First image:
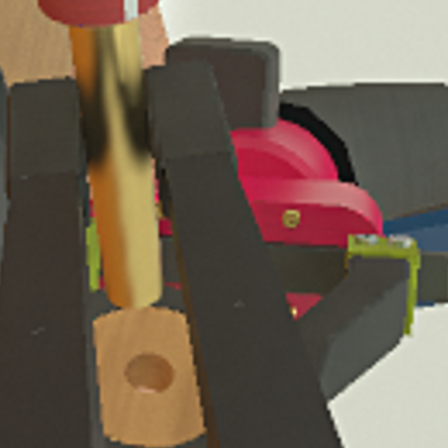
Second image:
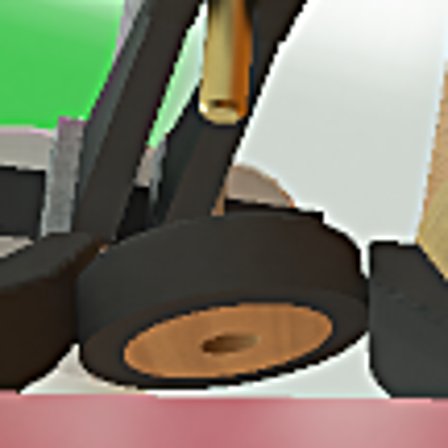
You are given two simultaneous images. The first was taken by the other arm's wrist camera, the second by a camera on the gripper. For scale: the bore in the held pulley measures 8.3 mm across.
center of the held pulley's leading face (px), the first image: (149, 373)
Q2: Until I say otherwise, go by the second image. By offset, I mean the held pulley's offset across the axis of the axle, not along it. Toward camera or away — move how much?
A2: 12.1 mm away from the camera.
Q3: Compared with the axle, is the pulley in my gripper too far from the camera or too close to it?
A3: It's too close to the camera.
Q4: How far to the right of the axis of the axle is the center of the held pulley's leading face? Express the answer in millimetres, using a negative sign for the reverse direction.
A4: 1.6
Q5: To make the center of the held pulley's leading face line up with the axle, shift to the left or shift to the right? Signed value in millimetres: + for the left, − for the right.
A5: 1.6
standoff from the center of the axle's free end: 31.1 mm
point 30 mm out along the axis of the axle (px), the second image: (209, 290)
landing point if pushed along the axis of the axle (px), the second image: (234, 82)
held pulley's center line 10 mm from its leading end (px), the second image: (229, 338)
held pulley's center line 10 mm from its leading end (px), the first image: (144, 405)
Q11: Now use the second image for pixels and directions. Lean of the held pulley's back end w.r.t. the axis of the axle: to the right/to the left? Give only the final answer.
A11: right
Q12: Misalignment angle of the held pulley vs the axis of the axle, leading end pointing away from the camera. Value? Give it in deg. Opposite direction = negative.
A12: 5
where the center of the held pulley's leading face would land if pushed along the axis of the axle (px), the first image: (133, 234)
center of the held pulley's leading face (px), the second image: (221, 273)
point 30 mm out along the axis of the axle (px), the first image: (151, 426)
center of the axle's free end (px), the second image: (222, 115)
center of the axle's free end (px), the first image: (135, 293)
